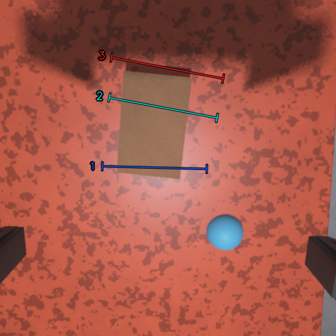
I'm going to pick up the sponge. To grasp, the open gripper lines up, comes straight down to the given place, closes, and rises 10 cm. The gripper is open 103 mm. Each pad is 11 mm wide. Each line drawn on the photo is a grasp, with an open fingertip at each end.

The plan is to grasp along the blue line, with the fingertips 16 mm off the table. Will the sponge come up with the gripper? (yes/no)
yes
